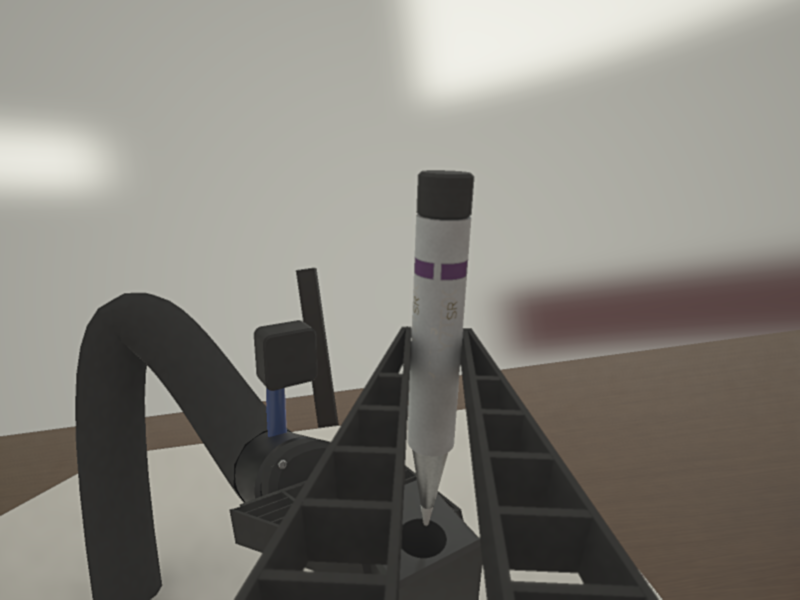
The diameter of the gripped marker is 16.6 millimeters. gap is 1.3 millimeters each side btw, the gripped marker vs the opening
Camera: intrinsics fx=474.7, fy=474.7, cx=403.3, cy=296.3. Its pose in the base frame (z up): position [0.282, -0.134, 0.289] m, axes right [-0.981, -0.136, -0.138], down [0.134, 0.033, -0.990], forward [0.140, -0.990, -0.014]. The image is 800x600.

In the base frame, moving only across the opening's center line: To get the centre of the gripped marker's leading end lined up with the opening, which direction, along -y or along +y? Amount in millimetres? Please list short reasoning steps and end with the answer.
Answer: Move right ≈ -1.3 mm, along [-0.98, -0.06, -0.19]
Move to the far side ≈ 0.8 mm, along [0.01, -0.96, 0.29]
y: -1.3 × -0.06 + 0.8 × -0.96 = -0.7 mm
So: -y, 0.7 mm
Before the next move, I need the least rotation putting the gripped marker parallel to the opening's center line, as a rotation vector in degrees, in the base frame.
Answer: [0, 0, 0]
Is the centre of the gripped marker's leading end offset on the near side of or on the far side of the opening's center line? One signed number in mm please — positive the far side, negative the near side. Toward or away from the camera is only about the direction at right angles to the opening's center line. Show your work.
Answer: Leading end at [426, 523], opening at [421, 537]
Gap along the axis ≈ 7.6 mm
Pushed straight in, it lands at [425, 539]
Its miss has a component of 1.6 px to the near side
Scale that way ≈ 2.08 px/mm
Offset = 1.6 / 2.08 = 0.8 mm
So: -0.8
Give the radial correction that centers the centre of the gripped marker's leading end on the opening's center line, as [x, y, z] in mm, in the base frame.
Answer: [1.3, -0.7, 0.5]
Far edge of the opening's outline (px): [423, 518]
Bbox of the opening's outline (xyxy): [397, 518, 446, 558]
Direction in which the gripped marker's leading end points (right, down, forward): [-0.03, 0.95, 0.32]
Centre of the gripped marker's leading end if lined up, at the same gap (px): [422, 521]
